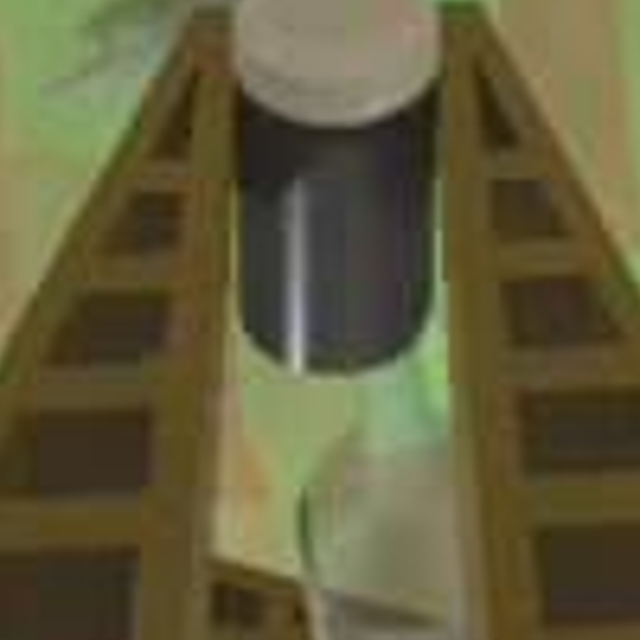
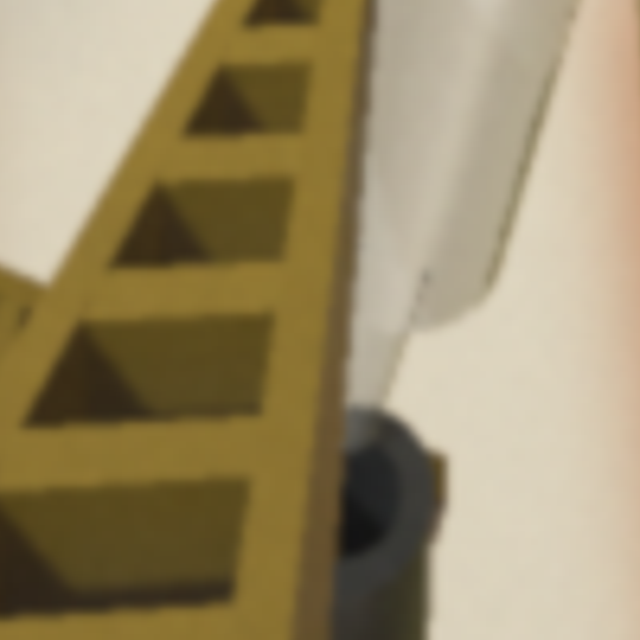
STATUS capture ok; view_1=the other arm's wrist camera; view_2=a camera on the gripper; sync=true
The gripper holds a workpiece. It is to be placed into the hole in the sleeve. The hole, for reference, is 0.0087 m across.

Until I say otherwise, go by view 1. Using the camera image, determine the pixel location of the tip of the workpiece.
(385, 337)

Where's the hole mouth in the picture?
(336, 295)

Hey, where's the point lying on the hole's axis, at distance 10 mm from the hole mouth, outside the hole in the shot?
(336, 414)

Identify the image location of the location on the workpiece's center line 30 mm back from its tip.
(414, 597)

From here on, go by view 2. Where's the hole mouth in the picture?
(347, 496)

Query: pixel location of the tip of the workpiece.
(349, 421)

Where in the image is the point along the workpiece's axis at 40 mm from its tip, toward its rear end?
(458, 20)

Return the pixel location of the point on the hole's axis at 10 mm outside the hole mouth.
(348, 413)

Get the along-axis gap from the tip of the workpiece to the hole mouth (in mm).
3 mm

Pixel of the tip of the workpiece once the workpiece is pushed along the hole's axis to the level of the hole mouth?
(349, 449)

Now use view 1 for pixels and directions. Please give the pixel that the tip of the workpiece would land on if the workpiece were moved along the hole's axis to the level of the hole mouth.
(385, 295)

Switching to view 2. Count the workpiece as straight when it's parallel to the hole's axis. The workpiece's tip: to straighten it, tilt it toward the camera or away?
Away, by 4°.

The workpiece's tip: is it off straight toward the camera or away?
Toward, by 4°.

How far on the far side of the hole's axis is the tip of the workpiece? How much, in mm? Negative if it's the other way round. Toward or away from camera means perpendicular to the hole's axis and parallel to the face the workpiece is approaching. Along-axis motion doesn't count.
3

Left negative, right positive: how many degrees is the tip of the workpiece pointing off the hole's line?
-11°

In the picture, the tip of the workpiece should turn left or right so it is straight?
right

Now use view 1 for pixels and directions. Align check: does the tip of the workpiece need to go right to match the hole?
no

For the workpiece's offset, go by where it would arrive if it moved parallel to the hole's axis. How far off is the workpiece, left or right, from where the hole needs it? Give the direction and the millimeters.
3 mm right
